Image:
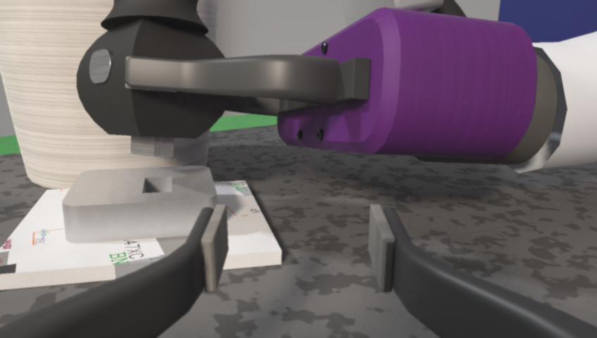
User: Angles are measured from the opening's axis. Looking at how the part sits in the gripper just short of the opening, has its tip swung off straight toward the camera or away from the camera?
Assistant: Its tip has swung 10° toward the camera.
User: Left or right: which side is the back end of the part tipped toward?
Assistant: Right
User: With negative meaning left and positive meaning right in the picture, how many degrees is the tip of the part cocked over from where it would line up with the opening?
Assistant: -5°
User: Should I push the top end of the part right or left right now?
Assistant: Left
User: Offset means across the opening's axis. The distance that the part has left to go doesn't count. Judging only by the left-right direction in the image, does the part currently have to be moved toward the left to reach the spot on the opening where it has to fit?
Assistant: No
